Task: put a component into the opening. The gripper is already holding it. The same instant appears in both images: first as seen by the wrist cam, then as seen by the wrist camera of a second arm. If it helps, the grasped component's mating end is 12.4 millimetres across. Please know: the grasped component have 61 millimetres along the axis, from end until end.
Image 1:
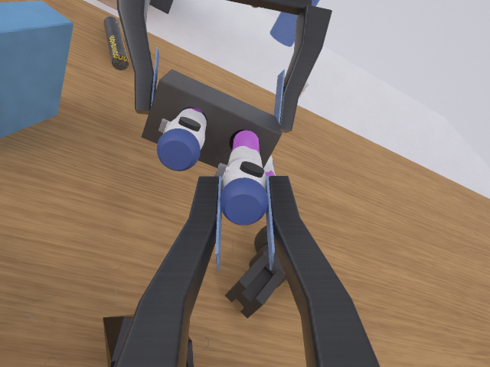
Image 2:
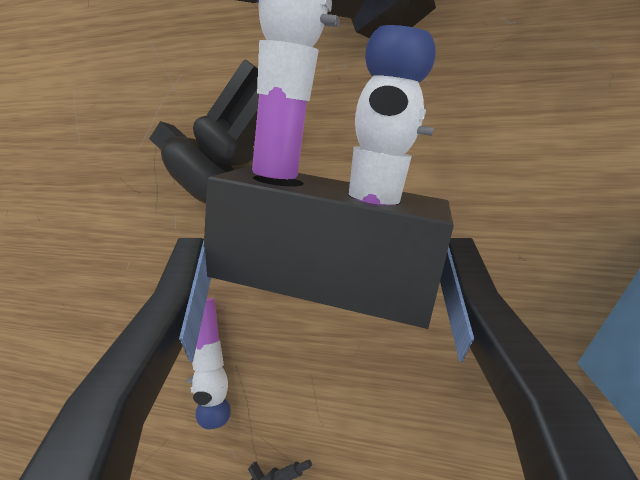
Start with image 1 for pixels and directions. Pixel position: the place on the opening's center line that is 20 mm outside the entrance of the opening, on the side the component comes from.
[242, 160]

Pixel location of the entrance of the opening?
[243, 143]

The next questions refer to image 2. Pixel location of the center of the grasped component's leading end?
[274, 174]

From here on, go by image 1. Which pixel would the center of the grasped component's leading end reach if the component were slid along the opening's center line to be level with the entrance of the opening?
[246, 140]

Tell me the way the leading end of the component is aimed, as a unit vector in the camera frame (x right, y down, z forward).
[0.02, -0.49, 0.87]

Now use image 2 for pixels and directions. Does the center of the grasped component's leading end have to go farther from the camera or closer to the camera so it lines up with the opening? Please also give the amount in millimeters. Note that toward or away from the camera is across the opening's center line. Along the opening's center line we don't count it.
1.4 mm farther

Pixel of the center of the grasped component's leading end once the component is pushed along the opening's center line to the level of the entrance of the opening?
[274, 180]

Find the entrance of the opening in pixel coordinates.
[278, 180]

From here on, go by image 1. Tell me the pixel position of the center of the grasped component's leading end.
[246, 142]

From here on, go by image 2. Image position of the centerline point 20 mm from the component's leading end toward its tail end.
[283, 97]

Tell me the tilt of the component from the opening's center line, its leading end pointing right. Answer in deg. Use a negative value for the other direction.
0

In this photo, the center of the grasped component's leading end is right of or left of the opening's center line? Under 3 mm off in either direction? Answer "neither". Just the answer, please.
neither

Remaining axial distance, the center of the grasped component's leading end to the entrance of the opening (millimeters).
1.8 mm

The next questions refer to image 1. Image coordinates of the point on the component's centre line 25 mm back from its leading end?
[245, 163]

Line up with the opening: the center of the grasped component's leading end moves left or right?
Left

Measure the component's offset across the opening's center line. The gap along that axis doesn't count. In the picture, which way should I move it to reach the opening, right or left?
left
